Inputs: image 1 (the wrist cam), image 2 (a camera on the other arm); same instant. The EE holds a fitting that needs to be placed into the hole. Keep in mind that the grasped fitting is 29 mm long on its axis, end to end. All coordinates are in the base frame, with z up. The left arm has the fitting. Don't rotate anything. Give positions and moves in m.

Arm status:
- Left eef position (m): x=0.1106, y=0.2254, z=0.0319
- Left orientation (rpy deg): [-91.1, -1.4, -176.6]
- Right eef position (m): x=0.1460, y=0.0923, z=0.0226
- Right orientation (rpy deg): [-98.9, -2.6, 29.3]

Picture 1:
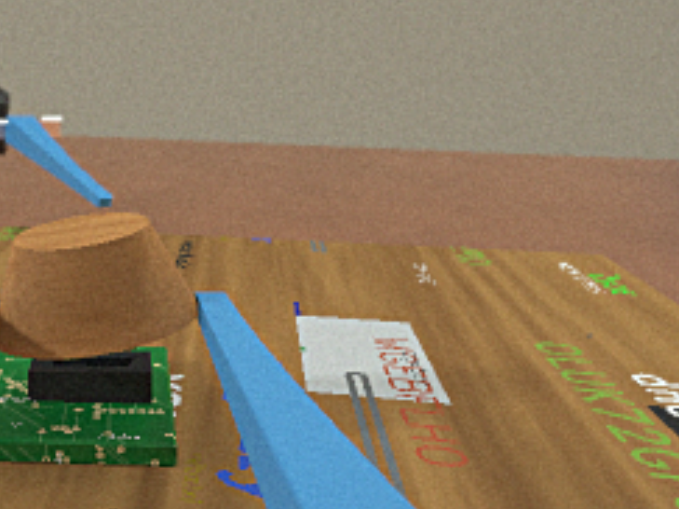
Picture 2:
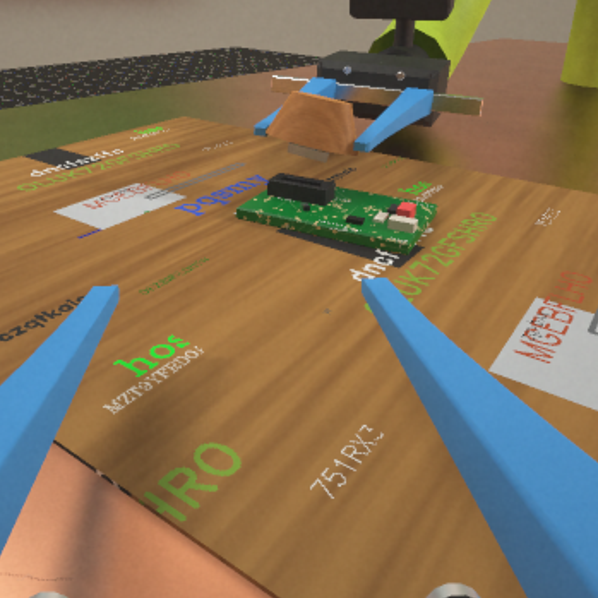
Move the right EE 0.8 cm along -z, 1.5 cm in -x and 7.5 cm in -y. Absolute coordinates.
x=0.1310, y=0.0173, z=0.0146
